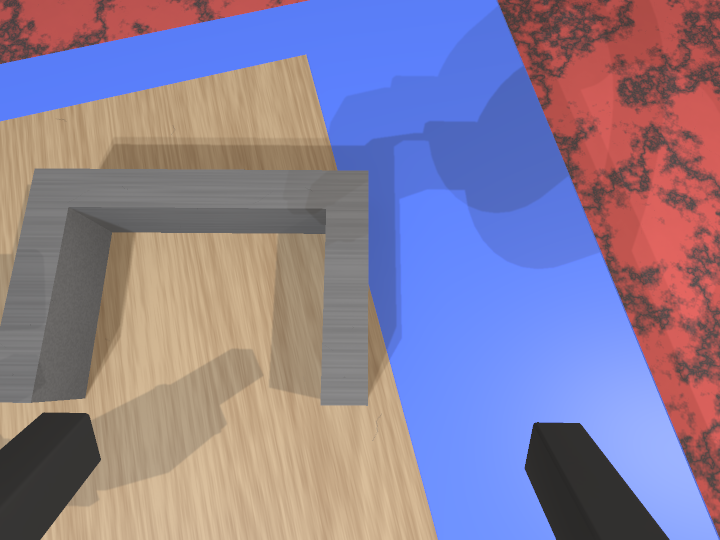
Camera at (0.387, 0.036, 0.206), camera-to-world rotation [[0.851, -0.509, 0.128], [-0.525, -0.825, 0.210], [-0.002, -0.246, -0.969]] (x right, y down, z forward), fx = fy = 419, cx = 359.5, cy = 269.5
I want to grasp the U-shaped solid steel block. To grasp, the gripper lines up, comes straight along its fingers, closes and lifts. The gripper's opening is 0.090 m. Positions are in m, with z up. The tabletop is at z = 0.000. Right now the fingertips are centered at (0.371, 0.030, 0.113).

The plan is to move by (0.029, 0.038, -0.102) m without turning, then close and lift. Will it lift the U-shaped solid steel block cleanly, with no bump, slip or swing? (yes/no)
no
